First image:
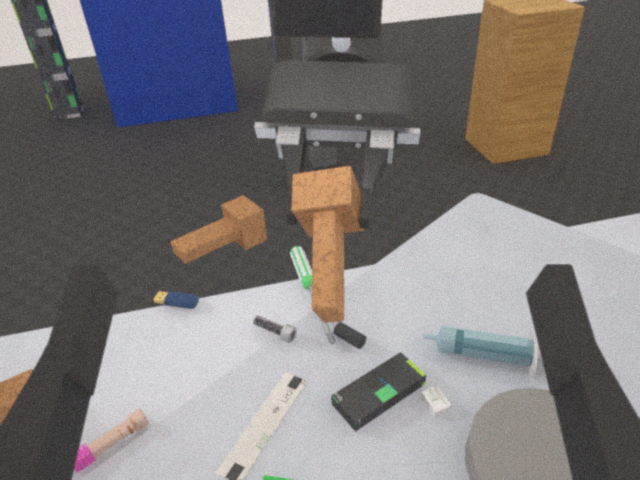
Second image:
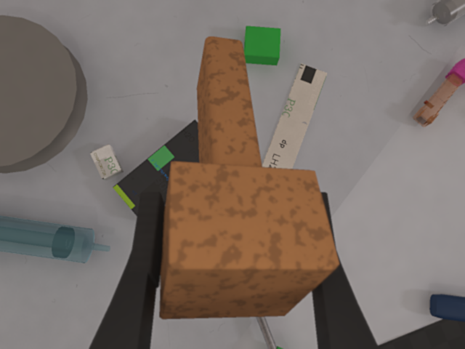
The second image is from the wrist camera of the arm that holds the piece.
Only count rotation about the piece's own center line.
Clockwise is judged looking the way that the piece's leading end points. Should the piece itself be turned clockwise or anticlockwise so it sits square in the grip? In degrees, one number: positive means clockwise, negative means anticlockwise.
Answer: -12
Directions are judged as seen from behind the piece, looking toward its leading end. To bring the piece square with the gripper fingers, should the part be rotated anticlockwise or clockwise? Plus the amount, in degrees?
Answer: anticlockwise, 12 degrees
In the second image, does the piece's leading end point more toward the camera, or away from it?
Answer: away
